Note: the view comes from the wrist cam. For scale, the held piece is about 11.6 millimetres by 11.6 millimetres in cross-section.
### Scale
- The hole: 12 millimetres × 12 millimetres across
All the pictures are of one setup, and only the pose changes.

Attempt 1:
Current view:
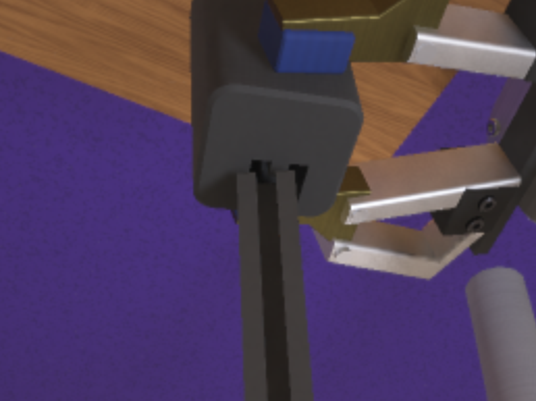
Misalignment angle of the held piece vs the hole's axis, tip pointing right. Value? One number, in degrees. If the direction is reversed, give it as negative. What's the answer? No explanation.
+2.3
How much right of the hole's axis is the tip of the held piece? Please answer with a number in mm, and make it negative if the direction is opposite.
-2
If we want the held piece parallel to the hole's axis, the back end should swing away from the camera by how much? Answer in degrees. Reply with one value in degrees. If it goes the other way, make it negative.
-7.8
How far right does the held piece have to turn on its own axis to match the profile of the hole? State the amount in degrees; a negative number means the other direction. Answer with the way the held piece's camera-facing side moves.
+14.2
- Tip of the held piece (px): [266, 188]

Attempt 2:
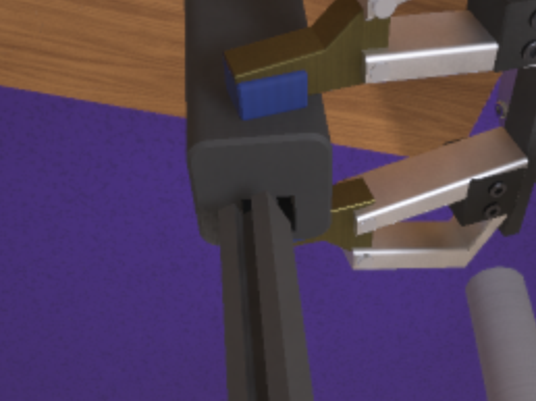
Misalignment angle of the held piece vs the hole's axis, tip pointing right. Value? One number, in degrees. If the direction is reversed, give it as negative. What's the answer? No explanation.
0.0
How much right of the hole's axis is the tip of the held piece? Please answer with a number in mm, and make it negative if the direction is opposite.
-3
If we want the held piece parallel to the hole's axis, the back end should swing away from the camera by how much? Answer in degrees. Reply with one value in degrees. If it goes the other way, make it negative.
0.0
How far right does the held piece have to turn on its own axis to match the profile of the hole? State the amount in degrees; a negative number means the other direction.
+23.6
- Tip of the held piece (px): [254, 215]

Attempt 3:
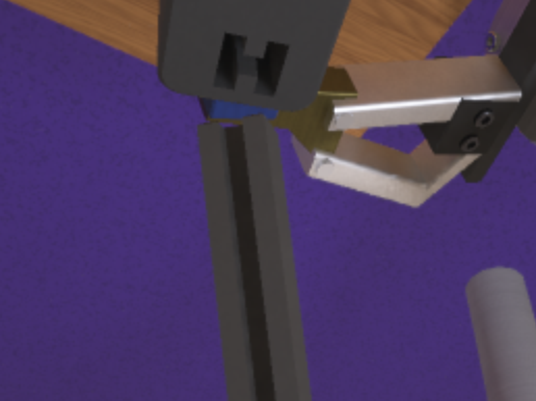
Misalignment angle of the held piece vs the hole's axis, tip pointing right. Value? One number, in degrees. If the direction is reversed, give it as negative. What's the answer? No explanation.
-2.3
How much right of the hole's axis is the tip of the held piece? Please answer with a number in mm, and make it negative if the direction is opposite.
-3
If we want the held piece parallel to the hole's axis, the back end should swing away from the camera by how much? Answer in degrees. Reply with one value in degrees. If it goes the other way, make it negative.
-30.4
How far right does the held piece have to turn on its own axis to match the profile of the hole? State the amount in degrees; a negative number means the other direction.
+29.1
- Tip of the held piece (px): [238, 128]

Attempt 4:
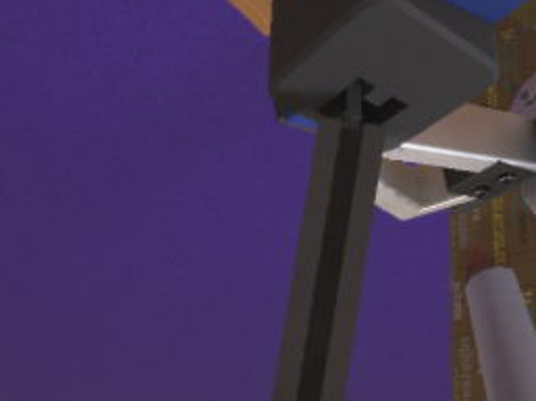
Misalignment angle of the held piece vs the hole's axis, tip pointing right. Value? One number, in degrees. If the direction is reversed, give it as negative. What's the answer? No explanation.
+9.6
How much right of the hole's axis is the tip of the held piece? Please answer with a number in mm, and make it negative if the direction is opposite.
-2
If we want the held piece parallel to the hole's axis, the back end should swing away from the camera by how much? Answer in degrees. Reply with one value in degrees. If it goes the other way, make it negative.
-16.5
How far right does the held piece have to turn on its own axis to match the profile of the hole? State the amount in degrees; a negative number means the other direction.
+37.5
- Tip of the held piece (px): [352, 131]

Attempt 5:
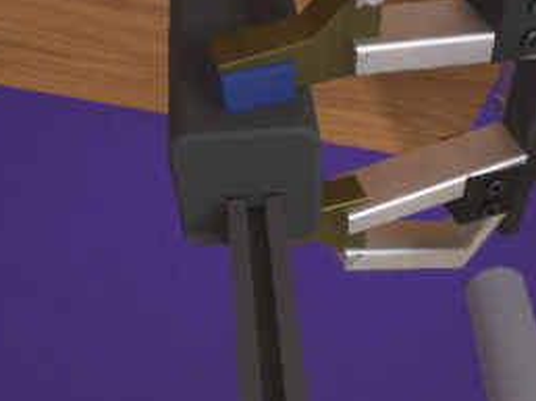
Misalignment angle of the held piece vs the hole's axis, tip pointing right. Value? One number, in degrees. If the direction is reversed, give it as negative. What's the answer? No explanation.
0.0
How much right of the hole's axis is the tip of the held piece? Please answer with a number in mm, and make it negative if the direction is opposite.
0
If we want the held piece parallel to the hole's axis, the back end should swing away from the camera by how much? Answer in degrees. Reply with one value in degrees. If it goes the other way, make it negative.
0.0
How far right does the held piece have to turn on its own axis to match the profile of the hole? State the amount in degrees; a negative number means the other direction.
0.0
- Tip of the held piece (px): [256, 215]

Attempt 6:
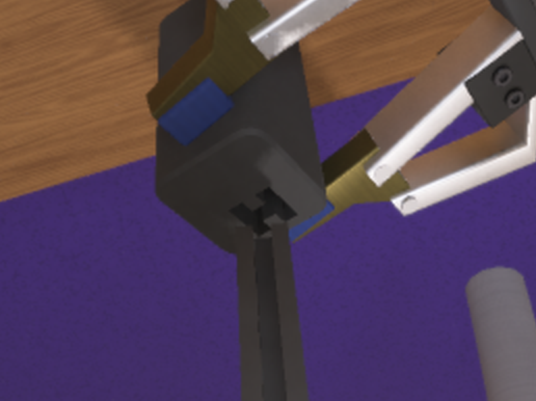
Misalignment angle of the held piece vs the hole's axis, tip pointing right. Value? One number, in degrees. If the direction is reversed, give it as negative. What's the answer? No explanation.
+0.7
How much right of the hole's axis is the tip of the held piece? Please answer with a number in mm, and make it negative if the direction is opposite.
-1
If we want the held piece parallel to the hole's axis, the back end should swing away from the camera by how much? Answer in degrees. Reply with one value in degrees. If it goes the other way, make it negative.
+8.4
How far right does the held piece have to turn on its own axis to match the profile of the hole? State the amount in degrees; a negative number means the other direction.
-32.8
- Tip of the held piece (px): [263, 243]

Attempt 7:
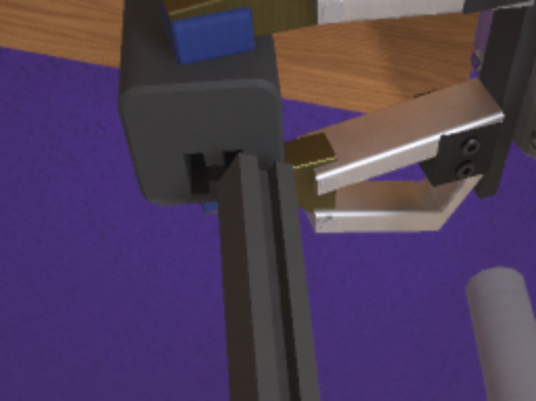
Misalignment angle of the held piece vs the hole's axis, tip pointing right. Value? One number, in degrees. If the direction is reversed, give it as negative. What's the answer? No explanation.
-0.1
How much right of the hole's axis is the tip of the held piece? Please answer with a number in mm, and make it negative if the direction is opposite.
+8
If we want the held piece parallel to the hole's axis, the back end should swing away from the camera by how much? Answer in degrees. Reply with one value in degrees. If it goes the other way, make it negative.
-10.6
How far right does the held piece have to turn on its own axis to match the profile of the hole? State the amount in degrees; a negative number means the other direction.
-27.3
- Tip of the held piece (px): [254, 173]

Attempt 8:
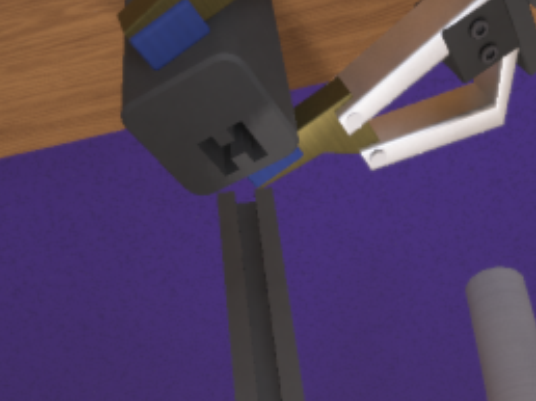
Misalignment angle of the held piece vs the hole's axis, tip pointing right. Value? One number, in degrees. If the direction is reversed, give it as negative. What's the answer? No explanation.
-0.2
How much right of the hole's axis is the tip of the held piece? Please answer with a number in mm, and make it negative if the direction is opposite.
+1
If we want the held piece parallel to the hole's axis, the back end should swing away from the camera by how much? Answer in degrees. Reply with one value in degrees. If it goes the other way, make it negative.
-2.8
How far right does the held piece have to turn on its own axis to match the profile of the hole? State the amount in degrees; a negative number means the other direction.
-27.7
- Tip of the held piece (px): [246, 207]
